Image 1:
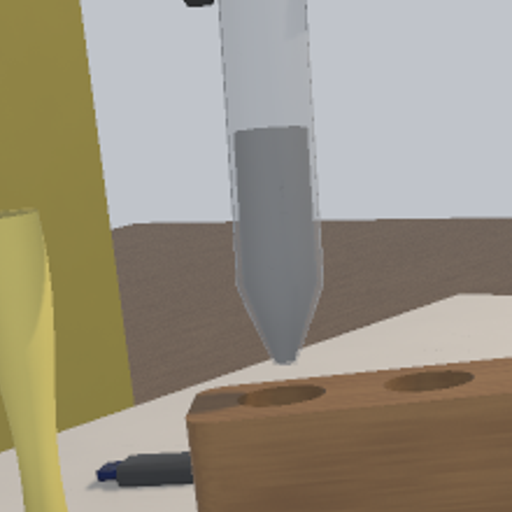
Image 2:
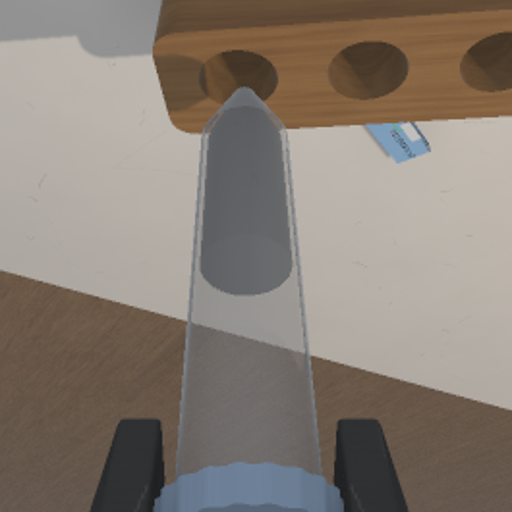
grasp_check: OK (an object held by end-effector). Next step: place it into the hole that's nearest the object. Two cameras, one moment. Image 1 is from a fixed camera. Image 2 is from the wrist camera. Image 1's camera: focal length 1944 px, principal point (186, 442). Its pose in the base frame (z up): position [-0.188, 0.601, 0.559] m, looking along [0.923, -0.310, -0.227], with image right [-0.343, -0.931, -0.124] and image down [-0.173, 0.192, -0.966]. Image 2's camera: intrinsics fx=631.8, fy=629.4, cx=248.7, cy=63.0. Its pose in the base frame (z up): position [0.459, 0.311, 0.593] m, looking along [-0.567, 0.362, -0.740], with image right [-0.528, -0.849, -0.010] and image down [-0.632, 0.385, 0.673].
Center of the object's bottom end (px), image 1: (285, 364)
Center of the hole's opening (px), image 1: (280, 395)
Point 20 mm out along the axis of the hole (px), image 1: (273, 329)
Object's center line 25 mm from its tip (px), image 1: (280, 280)
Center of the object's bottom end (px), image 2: (244, 95)
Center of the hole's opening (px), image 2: (238, 79)
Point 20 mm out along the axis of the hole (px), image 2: (236, 123)
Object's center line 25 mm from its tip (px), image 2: (244, 145)
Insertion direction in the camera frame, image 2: [0.01, -0.67, 0.74]
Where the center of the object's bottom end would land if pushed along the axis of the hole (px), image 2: (244, 76)
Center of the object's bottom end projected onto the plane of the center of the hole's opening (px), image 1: (288, 393)
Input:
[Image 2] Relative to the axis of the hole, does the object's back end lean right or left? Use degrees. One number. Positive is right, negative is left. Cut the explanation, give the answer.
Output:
1
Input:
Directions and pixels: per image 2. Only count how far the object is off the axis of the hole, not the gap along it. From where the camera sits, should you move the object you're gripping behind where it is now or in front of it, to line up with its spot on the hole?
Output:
Behind
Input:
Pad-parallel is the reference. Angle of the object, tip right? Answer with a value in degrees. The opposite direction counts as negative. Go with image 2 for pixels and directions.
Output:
-1
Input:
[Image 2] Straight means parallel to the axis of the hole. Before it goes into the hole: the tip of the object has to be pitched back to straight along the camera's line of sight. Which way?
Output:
Toward the lens
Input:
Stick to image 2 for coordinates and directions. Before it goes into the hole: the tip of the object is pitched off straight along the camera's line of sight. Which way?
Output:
Away from the lens
